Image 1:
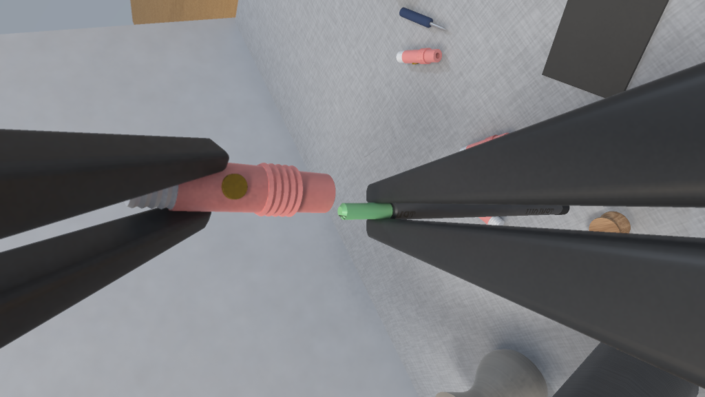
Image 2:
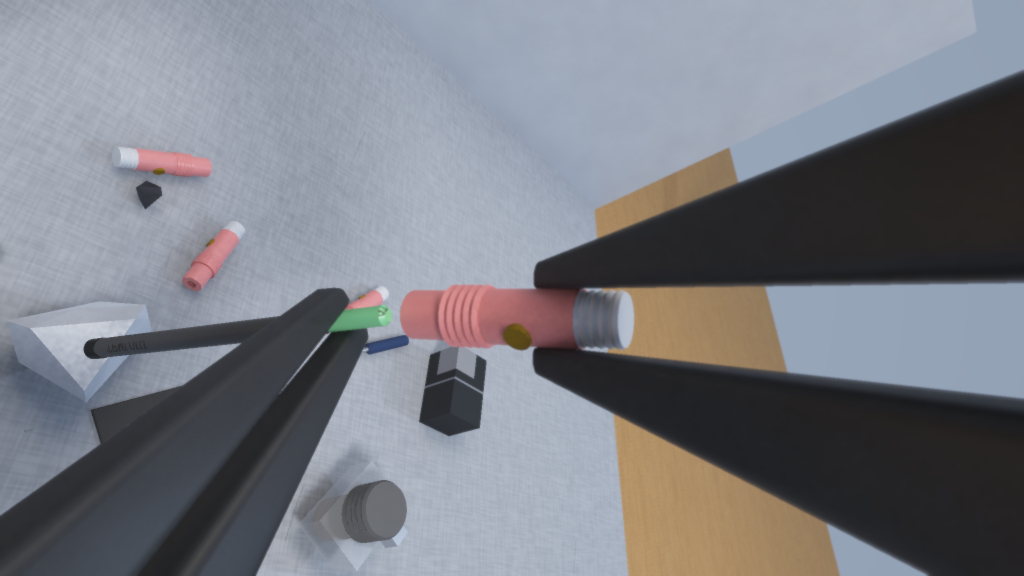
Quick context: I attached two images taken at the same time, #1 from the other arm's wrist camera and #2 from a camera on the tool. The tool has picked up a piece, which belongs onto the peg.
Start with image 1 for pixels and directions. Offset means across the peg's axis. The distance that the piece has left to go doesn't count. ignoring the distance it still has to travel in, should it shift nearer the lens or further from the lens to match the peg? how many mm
nearer the lens, 7.1 mm
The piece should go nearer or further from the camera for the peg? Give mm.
Nearer, 7.1 mm.
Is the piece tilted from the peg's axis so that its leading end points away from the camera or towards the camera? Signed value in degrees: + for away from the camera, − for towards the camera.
7
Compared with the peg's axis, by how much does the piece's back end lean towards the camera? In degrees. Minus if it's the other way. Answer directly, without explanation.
7
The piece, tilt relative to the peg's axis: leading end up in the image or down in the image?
Down
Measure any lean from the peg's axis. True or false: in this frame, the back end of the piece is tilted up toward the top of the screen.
True
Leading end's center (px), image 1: [324, 193]
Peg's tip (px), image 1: [339, 211]
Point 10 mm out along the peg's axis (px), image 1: [312, 212]
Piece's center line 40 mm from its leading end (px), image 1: [207, 186]
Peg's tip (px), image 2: [388, 315]
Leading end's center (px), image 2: [414, 314]
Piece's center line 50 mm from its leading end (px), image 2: [585, 319]
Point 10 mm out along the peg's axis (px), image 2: [420, 311]
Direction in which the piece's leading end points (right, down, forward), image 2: [-0.89, 0.00, 0.46]
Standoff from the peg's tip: 2.1 mm
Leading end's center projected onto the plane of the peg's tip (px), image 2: [408, 315]
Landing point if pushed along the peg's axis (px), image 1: [330, 193]
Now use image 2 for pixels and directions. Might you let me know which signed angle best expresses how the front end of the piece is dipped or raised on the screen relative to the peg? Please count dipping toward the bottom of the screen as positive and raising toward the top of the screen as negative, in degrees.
-6°
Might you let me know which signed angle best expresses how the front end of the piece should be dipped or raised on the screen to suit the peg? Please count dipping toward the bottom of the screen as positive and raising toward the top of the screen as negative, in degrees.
+6°
